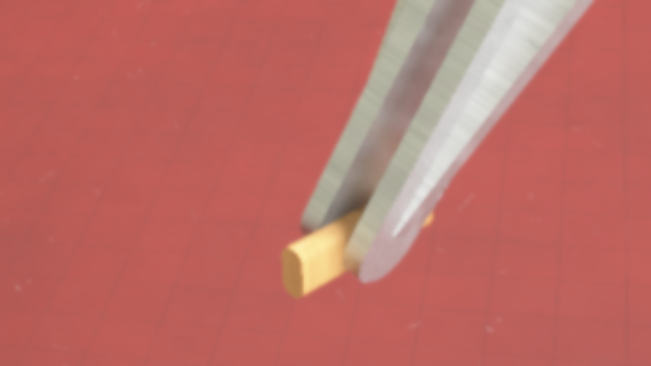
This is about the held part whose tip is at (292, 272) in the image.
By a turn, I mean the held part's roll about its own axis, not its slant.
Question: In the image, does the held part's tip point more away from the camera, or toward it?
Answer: Toward
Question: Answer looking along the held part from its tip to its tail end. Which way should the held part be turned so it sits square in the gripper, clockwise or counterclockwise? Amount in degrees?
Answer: 15.8° clockwise
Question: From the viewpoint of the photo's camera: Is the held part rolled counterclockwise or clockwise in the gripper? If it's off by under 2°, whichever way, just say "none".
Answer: Counterclockwise
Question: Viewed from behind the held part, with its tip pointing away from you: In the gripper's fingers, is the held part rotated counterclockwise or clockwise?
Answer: Clockwise
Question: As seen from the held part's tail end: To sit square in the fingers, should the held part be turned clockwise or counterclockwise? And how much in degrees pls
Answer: 15.8° counterclockwise
